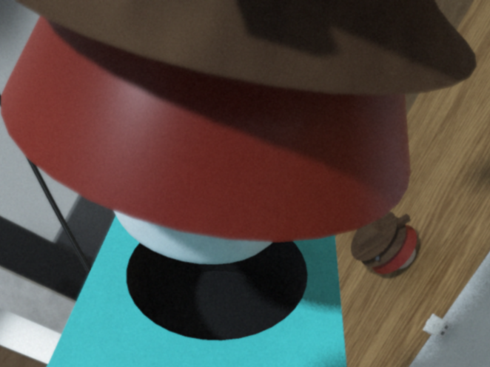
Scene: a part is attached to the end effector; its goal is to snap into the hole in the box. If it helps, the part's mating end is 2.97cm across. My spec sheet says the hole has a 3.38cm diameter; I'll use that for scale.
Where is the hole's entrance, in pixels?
(216, 267)

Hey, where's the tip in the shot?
(197, 207)

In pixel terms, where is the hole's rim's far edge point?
(214, 211)

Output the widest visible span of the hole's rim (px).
181

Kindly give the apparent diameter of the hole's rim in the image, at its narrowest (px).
128

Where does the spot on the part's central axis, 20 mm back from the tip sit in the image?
(218, 96)

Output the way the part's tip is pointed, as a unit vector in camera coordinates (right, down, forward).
[-0.17, 0.71, 0.68]

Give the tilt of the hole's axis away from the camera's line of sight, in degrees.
45.4

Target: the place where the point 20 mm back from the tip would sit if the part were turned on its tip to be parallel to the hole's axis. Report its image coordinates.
(193, 94)

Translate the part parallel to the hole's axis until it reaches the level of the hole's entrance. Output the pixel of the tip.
(199, 257)

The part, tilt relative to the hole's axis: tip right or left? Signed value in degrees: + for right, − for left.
-10.6

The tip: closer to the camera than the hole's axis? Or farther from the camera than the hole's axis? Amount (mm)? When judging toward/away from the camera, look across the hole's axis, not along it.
3 mm farther

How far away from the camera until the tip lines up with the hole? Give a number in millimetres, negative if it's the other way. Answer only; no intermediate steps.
-3

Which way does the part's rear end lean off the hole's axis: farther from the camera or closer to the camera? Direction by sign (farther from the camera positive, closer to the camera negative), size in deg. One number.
0.4

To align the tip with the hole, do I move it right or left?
Right

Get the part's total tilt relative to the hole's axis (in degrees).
10.6
